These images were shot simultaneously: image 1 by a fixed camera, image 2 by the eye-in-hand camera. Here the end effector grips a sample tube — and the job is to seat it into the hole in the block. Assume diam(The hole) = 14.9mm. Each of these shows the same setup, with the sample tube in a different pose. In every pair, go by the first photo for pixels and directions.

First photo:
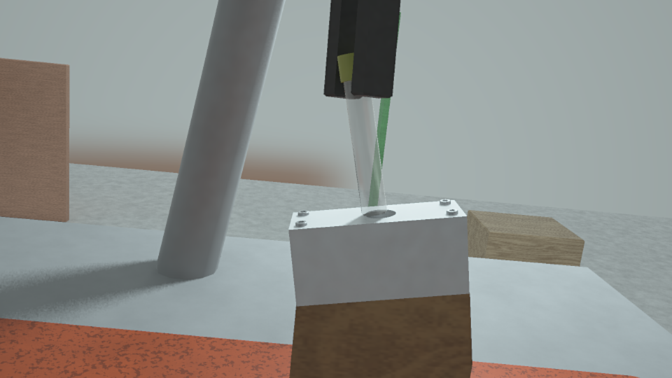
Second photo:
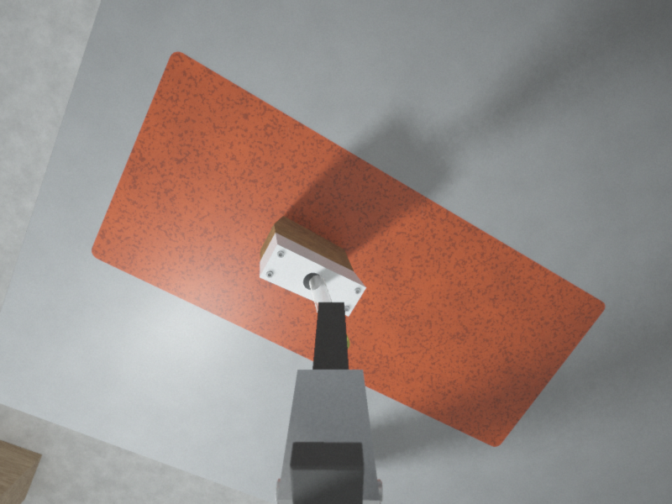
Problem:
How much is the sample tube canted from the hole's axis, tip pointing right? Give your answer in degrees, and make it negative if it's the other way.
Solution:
+4

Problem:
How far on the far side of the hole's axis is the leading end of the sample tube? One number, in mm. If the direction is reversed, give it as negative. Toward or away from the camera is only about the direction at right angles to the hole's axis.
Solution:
-1.8
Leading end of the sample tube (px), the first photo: [374, 213]
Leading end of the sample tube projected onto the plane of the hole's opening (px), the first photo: [374, 215]
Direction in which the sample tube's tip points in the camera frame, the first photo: [0.14, 0.98, 0.11]

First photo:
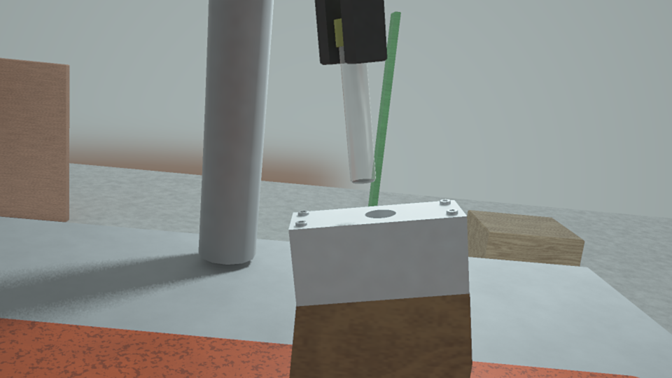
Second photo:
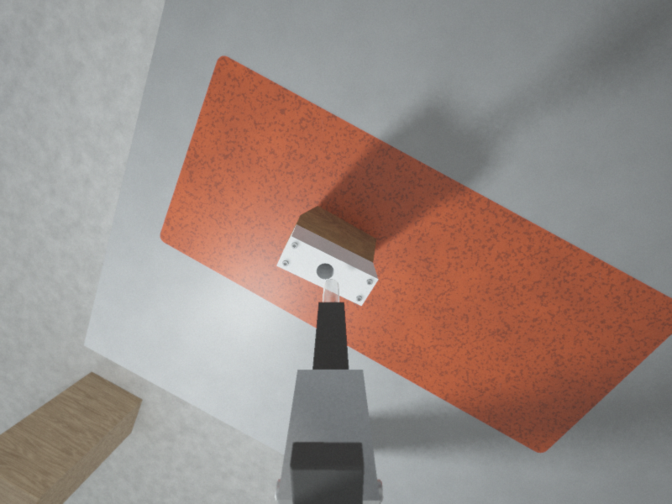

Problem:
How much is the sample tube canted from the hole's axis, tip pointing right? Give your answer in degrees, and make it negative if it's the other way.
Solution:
0

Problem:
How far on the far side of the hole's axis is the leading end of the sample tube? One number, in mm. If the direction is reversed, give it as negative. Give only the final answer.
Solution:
+1.7
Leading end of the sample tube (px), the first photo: [363, 181]
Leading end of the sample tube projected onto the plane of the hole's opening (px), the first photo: [365, 213]
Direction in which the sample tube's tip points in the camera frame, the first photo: [0.09, 0.98, 0.20]

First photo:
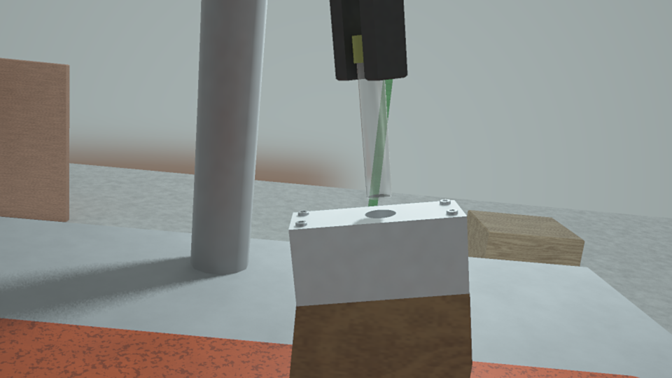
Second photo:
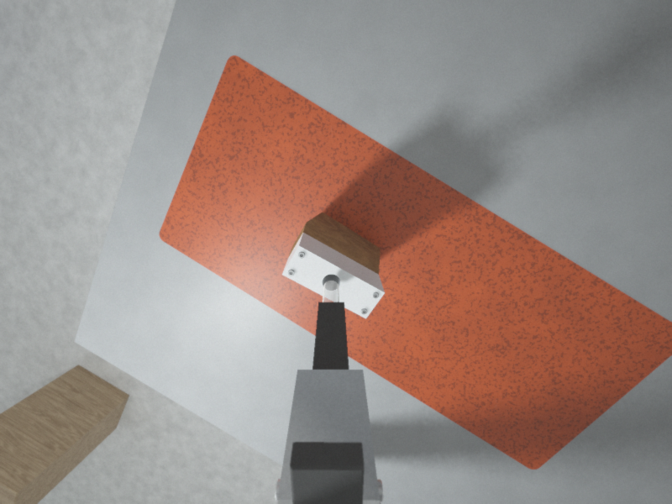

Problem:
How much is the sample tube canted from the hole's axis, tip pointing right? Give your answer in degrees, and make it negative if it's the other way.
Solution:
0

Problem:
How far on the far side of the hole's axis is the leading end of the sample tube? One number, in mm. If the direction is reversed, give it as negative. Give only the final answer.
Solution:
0.0
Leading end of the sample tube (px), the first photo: [379, 196]
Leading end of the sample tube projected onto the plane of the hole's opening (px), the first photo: [380, 213]
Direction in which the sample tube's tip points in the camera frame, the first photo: [0.08, 0.97, 0.21]
